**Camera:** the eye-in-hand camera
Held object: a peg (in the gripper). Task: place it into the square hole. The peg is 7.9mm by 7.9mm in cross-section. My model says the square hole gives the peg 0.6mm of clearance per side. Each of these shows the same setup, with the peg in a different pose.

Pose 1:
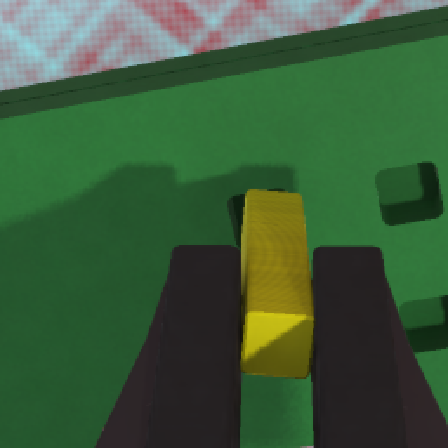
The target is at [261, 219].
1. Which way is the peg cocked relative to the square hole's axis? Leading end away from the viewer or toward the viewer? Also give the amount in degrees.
2° away
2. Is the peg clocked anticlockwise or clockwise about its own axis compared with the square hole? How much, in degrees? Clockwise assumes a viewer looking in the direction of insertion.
17° clockwise
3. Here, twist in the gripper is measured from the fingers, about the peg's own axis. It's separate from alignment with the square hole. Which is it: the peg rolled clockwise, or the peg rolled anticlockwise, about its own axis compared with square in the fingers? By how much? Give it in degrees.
5° clockwise
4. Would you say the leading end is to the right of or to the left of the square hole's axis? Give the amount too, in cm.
0.14 cm right
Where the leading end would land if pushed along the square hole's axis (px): [272, 194]
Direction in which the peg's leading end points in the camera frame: [0.02, -0.33, 0.94]

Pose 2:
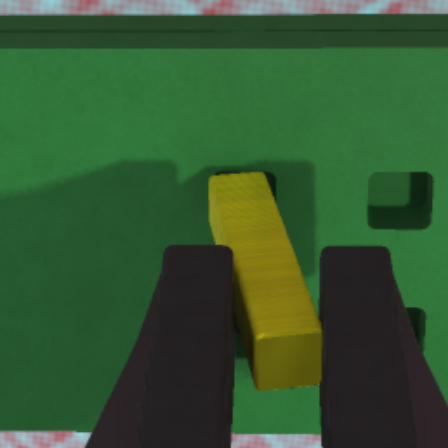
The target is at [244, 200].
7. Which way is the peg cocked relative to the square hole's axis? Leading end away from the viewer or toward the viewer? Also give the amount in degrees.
3° toward
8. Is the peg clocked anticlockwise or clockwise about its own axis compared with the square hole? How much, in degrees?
0°
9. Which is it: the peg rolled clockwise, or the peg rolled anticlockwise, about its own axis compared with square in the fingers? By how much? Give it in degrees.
0°
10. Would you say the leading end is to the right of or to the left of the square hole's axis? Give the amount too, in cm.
0.10 cm left
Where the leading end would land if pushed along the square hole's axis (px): [237, 191]
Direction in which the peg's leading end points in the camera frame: [-0.15, -0.45, 0.88]

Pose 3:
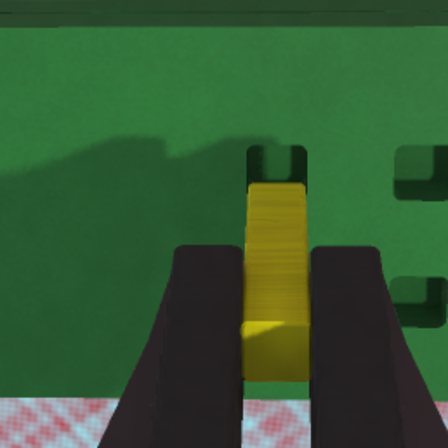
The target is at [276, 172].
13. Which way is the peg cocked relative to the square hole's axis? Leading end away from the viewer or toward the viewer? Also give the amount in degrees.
0°
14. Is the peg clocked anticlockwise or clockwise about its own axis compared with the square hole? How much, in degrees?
0°
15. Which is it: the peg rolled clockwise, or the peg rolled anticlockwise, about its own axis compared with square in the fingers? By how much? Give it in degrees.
0°
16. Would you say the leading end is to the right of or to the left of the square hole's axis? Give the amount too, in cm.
0.00 cm
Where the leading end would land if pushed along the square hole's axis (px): [276, 172]
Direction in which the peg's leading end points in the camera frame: [0.04, -0.38, 0.92]

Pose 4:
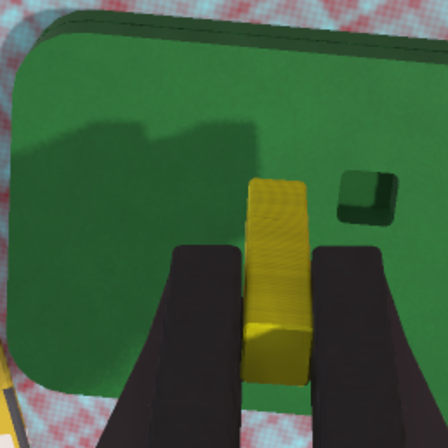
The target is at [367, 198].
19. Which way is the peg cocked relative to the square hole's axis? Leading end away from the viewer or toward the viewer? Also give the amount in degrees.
4° toward
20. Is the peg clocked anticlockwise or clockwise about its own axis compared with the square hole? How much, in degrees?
1° anticlockwise
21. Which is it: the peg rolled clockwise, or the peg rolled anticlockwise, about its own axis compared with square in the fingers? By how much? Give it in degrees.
4° clockwise
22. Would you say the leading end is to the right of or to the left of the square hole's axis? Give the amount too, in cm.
1.34 cm left
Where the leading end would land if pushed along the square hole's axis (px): [275, 153]
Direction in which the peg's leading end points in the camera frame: [0.03, -0.40, 0.91]

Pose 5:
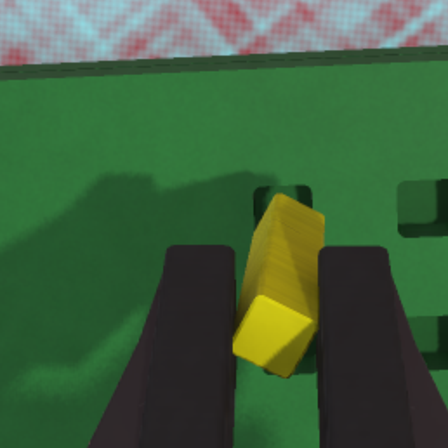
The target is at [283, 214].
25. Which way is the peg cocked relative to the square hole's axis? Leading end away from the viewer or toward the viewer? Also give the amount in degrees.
3° toward
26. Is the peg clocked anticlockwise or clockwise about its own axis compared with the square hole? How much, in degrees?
30° clockwise
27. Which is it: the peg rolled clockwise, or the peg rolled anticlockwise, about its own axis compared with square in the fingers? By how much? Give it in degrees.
27° clockwise
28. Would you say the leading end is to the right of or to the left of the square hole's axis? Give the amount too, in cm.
0.08 cm right
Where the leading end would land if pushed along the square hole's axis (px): [289, 197]
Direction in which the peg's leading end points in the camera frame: [0.10, -0.26, 0.96]

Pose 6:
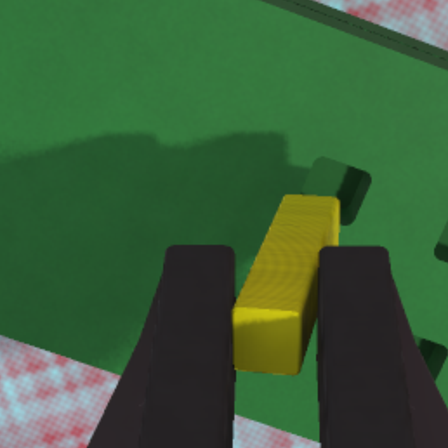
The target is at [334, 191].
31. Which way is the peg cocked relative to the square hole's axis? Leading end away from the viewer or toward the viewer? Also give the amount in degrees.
3° away
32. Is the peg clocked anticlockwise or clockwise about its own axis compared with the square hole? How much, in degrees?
21° anticlockwise
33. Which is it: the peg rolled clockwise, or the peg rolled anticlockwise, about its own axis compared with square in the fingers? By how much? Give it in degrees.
0°
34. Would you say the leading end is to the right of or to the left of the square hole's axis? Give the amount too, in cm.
0.39 cm left
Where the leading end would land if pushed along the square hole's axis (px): [308, 198]
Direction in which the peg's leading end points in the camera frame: [0.20, -0.30, 0.93]

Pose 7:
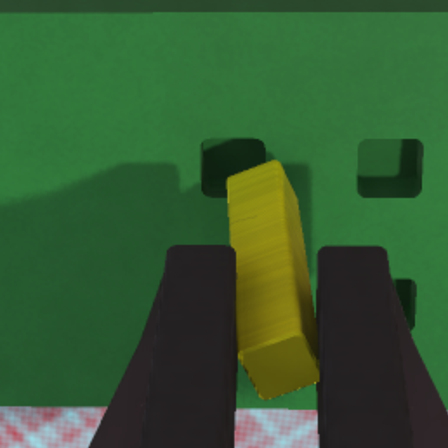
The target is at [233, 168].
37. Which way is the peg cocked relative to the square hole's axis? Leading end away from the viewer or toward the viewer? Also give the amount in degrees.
7° toward
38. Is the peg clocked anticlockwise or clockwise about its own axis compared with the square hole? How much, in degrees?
22° anticlockwise
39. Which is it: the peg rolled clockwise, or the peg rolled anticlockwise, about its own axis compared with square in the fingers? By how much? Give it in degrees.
22° anticlockwise
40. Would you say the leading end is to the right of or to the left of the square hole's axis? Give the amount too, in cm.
0.42 cm right
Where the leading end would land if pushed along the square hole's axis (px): [262, 182]
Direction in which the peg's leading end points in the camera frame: [-0.03, -0.50, 0.87]

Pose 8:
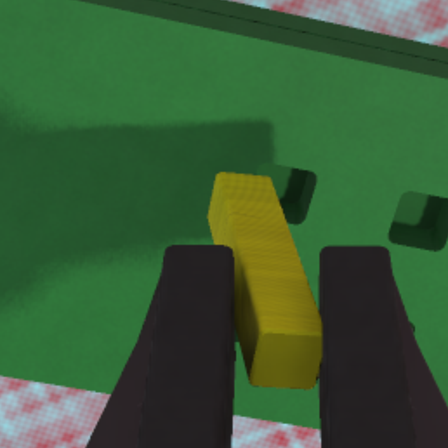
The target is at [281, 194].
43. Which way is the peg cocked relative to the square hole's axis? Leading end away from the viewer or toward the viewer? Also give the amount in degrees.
3° toward
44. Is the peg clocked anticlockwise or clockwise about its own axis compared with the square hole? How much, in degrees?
3° anticlockwise
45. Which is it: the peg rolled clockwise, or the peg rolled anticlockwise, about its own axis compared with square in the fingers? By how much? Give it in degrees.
11° clockwise
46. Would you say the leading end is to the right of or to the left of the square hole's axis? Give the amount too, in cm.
0.60 cm left
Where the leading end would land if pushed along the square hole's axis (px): [235, 171]
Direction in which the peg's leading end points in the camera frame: [-0.14, -0.44, 0.89]
